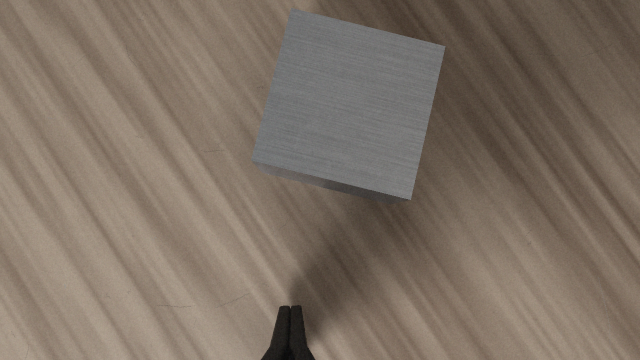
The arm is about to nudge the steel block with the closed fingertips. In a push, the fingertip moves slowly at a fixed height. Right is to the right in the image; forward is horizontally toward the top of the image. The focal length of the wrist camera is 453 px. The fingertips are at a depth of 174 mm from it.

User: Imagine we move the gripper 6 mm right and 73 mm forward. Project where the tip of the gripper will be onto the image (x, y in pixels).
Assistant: (307, 144)

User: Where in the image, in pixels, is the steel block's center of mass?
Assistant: (345, 115)

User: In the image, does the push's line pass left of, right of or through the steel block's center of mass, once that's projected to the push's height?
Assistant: Left of it

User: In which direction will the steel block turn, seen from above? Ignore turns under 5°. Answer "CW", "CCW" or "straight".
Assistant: CW
